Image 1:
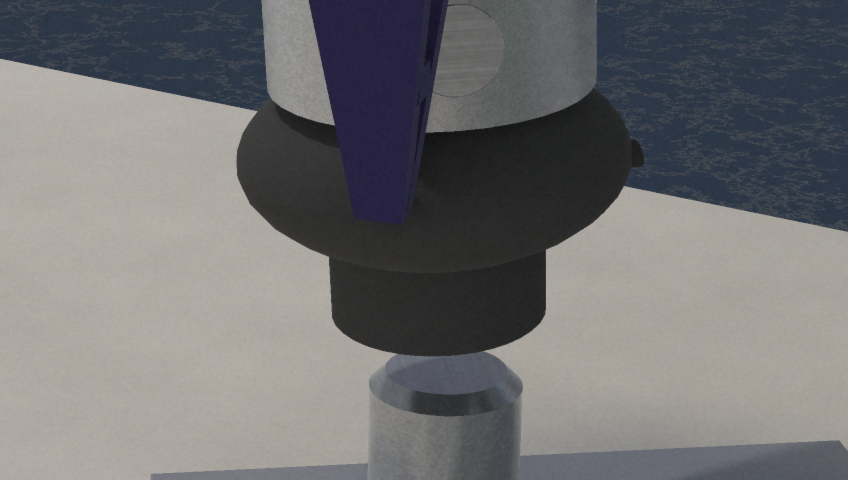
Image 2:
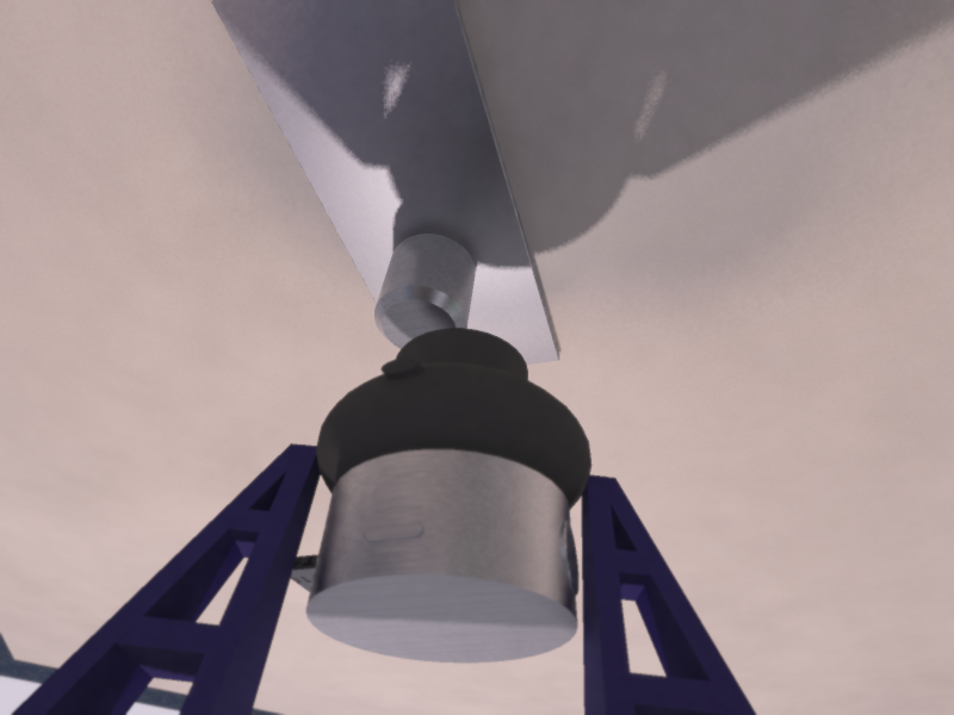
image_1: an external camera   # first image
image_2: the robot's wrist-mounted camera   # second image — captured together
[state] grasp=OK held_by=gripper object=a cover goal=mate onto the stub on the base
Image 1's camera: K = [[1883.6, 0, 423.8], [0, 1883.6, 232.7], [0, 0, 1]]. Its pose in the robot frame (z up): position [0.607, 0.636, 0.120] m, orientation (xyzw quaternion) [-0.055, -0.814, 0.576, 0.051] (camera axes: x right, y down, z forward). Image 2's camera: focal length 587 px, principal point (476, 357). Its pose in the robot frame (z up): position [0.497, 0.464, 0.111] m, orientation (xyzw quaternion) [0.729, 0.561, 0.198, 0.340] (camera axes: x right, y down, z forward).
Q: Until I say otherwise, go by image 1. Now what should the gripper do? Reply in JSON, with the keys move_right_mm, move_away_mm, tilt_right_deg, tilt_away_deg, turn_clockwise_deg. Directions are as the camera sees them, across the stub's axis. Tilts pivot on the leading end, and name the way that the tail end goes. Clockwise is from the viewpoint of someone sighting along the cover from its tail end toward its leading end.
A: {"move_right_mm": 1.1, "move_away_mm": 10.0, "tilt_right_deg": 3, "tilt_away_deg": 3, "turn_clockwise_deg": 0}

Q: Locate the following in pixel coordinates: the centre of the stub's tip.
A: (446, 369)

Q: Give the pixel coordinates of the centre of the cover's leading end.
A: (438, 310)

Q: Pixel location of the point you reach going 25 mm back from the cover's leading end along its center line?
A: (432, 111)

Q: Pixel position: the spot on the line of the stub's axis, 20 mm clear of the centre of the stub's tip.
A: (450, 219)

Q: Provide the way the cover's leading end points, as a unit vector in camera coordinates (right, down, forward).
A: [0.03, 0.93, 0.37]

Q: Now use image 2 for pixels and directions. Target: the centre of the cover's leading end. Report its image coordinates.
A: (461, 373)

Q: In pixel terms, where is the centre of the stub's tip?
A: (419, 328)

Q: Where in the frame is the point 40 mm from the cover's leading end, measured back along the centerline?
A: (445, 584)

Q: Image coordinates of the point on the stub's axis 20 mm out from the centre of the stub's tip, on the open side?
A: (401, 403)

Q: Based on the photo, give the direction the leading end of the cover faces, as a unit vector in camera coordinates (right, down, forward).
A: [0.04, -0.75, 0.66]

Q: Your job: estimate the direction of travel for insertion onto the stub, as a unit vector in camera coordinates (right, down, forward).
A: [0.09, -0.72, 0.69]

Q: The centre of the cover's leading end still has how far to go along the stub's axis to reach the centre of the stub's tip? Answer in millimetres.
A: 11.9 mm

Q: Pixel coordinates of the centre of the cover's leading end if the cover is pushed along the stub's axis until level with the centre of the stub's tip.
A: (467, 330)

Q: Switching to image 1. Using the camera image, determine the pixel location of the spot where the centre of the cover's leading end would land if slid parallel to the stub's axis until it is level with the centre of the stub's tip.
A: (436, 401)
